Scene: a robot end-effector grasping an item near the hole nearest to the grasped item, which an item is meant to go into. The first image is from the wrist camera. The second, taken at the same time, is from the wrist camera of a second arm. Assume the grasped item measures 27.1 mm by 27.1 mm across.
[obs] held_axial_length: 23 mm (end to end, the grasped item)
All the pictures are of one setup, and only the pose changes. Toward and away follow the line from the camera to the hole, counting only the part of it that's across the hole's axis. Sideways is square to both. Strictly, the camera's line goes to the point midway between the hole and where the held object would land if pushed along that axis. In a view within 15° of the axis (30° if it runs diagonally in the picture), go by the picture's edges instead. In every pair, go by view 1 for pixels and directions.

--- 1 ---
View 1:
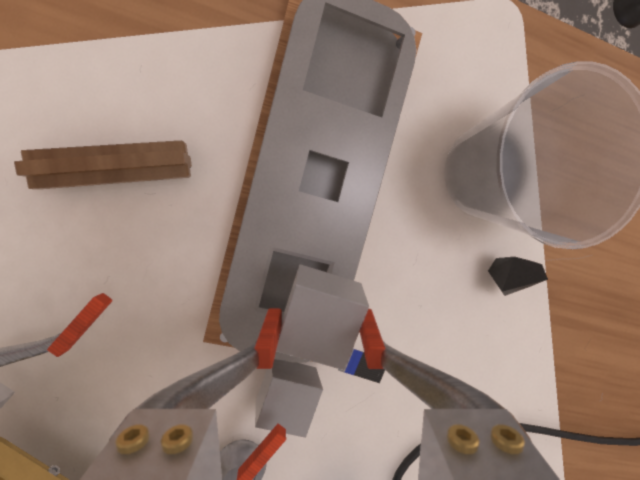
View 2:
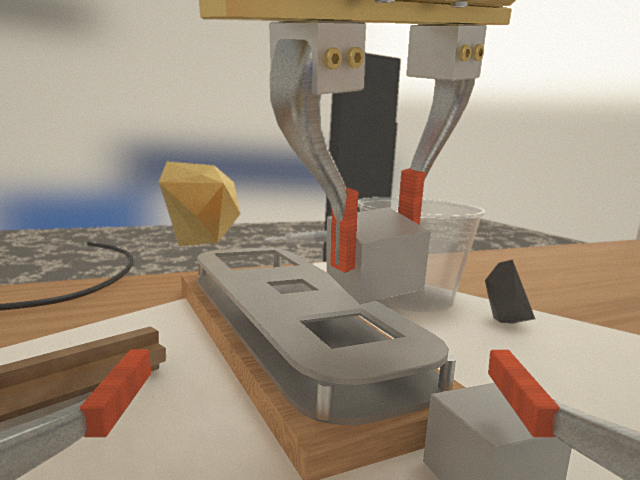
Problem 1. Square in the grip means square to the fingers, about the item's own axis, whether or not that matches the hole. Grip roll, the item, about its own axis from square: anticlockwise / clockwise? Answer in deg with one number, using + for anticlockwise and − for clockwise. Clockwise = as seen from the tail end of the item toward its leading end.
-17.7

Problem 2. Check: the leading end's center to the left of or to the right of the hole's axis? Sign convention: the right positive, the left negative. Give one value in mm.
7.3

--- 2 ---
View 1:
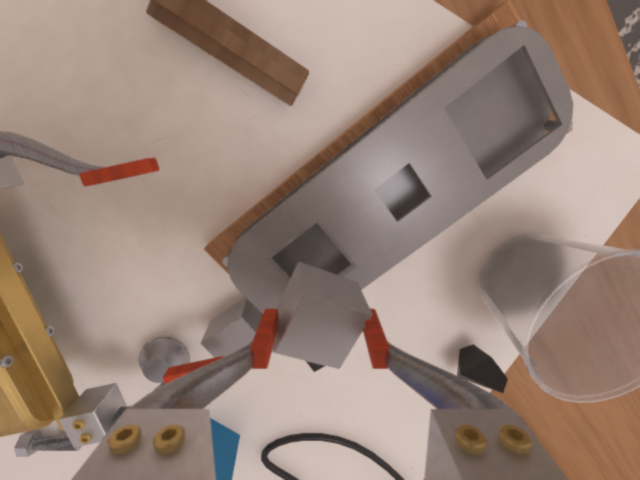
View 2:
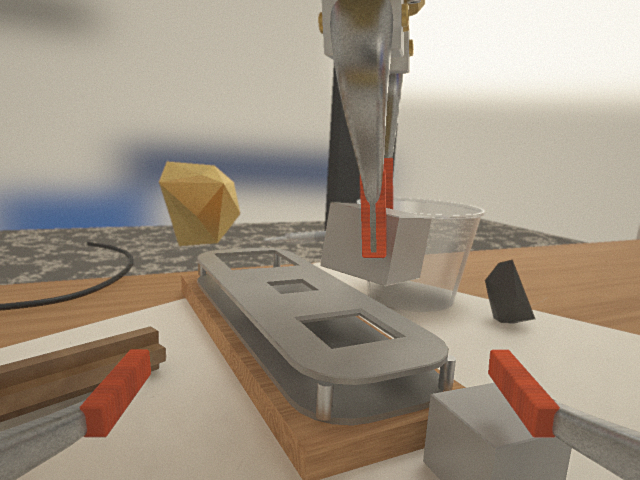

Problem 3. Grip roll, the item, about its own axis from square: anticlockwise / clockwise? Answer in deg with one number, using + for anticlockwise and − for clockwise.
-25.1

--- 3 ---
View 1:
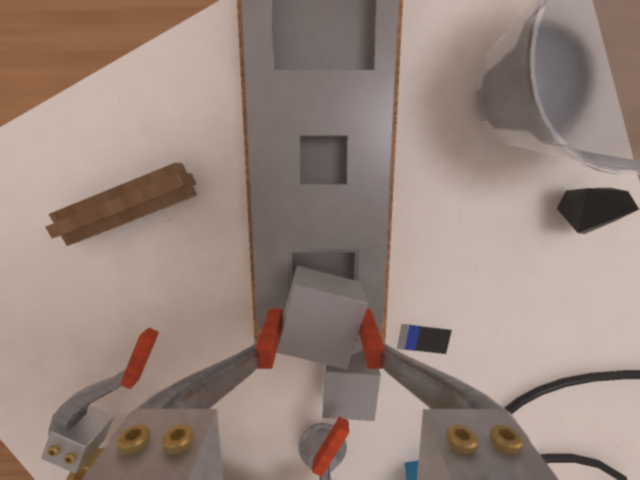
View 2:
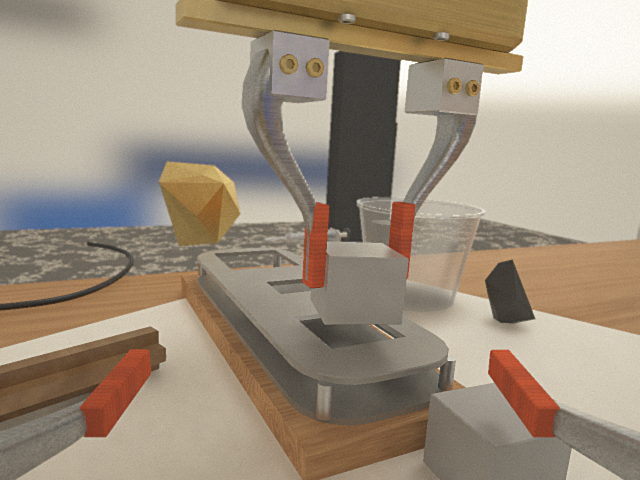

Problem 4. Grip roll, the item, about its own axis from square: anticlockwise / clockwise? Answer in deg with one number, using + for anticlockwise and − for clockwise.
-15.6

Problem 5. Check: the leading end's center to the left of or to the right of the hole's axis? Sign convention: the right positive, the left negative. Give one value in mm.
-1.7
